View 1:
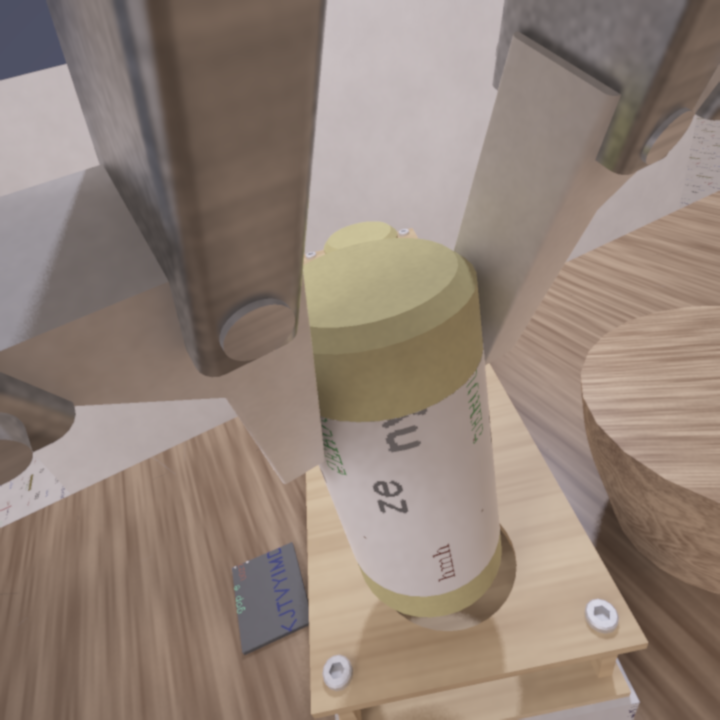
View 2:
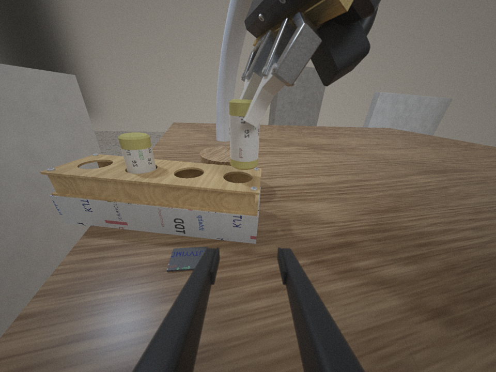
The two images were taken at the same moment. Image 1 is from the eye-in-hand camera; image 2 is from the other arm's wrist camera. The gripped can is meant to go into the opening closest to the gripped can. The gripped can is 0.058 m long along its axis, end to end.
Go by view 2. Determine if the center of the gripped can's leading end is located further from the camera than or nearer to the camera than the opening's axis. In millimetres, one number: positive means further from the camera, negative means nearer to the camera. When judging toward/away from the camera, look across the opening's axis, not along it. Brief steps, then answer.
View 2: bottom at [244, 165], opening at [237, 176]
View 1: bottom at [429, 550], opening at [443, 557]
Let g be the gap along the axis, d the offset away from view 2's camera, and s the offset to the right in view 2
s ≈ 5.8 mm
In view 2 it looks 11.3 mm out along the axis: 0.92 g + 0.4 d - 0.01 s = 11.3
In view 1 it looks -2.4 mm across the axis (right is positive): 0.98 d + 0.19 s = -2.4
Solving: g = 13.9 mm, d = -3.6 mm
Answer: -3.6
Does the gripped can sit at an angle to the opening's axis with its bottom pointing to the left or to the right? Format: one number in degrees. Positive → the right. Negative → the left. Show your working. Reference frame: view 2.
Bottom at [244, 165]
50 mm back along its center line: [244, 110]
If it were straight, that would be at [246, 110]
The difference has a component of 2.0 px to the left
At about 1.17 px/mm, that's 2.0 / 1.17 = 1.7 mm
Its back end leans asin(1.7 / 50) = 2° that way, so its bottom points to the right
Answer: +2
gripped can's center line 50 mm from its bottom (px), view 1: [376, 332]
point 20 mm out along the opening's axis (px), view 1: [432, 501]
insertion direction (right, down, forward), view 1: [0.21, 0.78, 0.58]
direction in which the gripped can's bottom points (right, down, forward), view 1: [0.22, 0.80, 0.56]
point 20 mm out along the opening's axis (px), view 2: [238, 158]
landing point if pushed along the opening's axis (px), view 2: [243, 178]
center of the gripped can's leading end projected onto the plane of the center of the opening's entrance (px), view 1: [437, 587]
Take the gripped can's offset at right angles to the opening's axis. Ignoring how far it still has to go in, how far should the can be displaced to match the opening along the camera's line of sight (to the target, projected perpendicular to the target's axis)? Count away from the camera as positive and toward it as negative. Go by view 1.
+6.4 mm
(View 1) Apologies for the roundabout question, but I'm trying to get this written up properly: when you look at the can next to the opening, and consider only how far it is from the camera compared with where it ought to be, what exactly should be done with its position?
Move it farther from the camera
